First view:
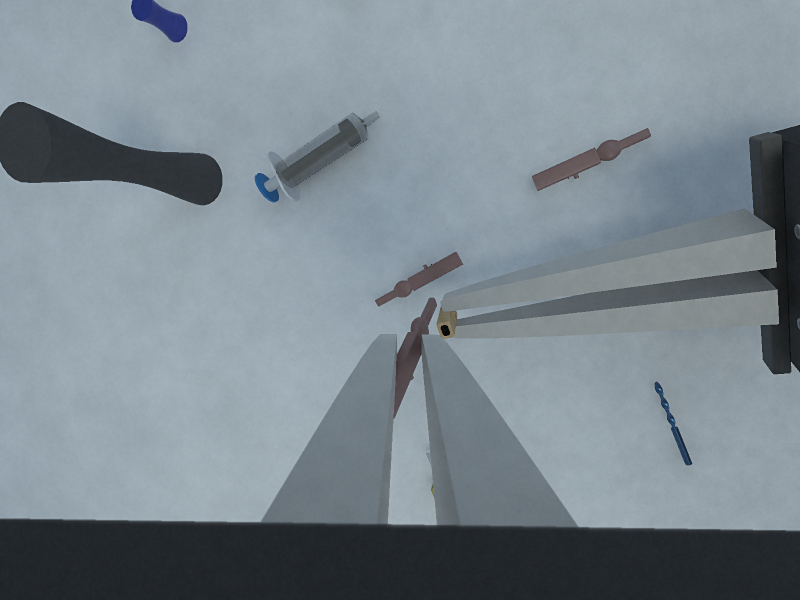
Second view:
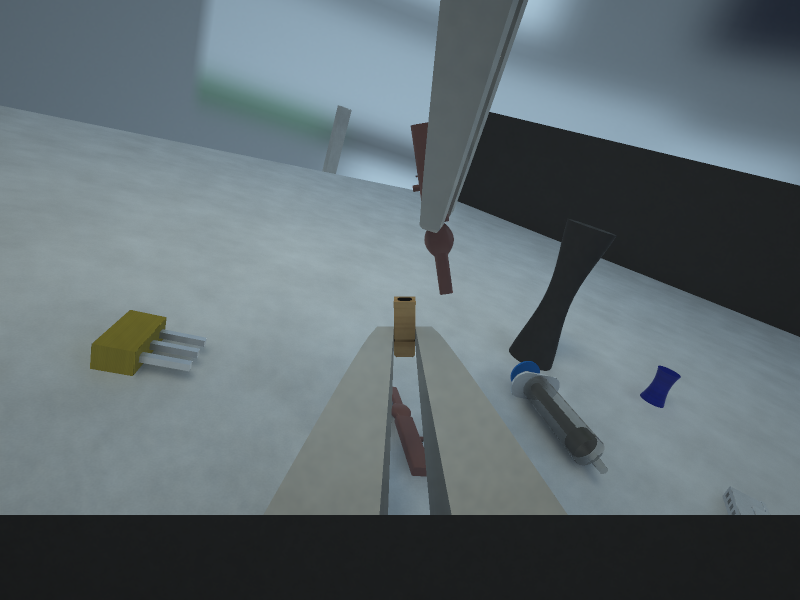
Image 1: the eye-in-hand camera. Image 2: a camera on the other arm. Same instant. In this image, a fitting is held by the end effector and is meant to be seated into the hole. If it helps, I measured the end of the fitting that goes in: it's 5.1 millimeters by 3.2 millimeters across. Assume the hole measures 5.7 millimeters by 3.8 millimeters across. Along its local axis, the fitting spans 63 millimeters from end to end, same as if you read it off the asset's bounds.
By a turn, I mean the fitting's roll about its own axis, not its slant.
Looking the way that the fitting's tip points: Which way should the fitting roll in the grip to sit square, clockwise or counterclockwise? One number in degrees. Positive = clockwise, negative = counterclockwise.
20
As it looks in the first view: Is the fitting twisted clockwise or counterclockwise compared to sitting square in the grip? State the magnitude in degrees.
20 degrees counterclockwise
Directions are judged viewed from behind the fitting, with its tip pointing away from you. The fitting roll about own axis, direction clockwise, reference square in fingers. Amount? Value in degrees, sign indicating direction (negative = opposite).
-20
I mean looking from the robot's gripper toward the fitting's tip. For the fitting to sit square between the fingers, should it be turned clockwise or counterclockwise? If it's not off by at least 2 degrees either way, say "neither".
clockwise
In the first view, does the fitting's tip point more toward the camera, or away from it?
away
